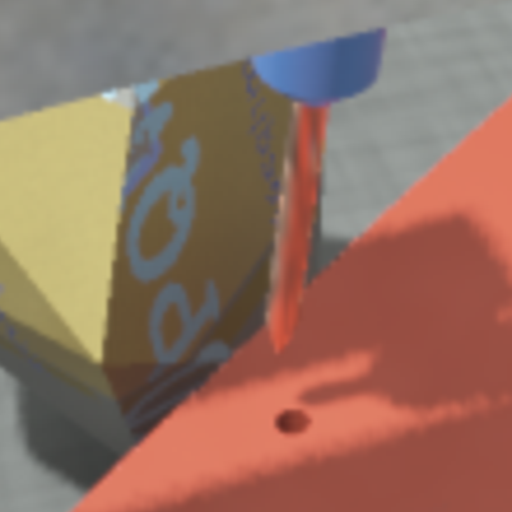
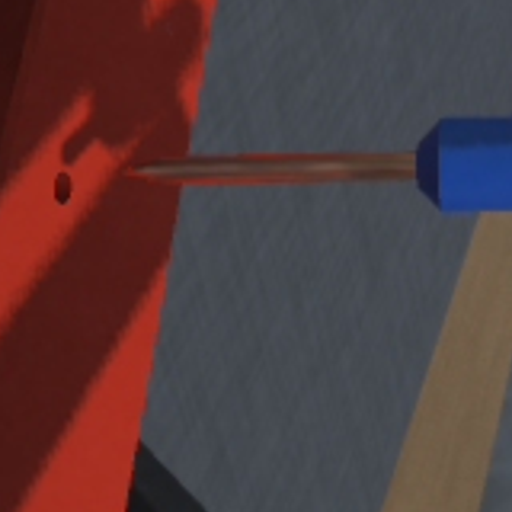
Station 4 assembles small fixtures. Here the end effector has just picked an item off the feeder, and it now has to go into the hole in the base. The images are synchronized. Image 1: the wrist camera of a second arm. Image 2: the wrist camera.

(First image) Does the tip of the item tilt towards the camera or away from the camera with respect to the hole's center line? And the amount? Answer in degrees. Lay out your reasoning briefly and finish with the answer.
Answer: If it were straight, the item would be seen about 46° from end-on
It's seen about 44° from end-on
Its rear end leans 46 - 44 = 2° towards the camera, so its tip points away from the camera
=> Away, 2°

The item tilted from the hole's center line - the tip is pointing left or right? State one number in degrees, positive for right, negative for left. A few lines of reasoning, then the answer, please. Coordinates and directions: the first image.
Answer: Tip at [278, 352]
20 mm back along its center line: [306, 132]
If it were straight, that would be at [262, 122]
The difference has a component of 43.6 px right
At about 16.08 px/mm, that's 43.6 / 16.08 = 2.7 mm
Its rear end leans asin(2.7 / 20) = 8° that way, so its tip points left
=> -8

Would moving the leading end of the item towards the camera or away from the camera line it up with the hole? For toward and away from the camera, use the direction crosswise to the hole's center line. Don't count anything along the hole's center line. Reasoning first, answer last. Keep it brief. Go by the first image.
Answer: The first image: tip at [278, 352], hole at [292, 421]
The second image: tip at [122, 171], hole at [62, 187]
Let g be the gap along the axis, d the offset away from the first image's camera, and s the offset to the right in the first image
s ≈ -0.7 mm
In the first image it looks 5.0 mm out along the axis: 0.69 g + 0.72 d = 5.0
In the second image it looks 4.3 mm out along the axis: 0.87 g - 0.16 d + 0.47 s = 4.3
Solving: g = 5.6 mm, d = 1.6 mm
=> Towards

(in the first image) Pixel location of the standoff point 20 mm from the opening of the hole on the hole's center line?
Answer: [278, 207]

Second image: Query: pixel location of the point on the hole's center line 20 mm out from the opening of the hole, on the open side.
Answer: [301, 181]

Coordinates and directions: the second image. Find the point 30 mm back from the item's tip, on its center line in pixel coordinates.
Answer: [499, 163]

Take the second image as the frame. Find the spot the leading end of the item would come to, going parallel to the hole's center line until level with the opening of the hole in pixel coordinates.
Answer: [55, 172]

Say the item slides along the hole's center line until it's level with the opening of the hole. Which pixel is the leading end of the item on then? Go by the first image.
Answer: [282, 407]

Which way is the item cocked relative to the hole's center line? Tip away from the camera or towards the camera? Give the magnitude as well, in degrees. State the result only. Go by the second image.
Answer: Towards, 8°

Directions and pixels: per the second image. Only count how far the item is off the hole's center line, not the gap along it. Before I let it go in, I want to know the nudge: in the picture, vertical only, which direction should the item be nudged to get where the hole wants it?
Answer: Down
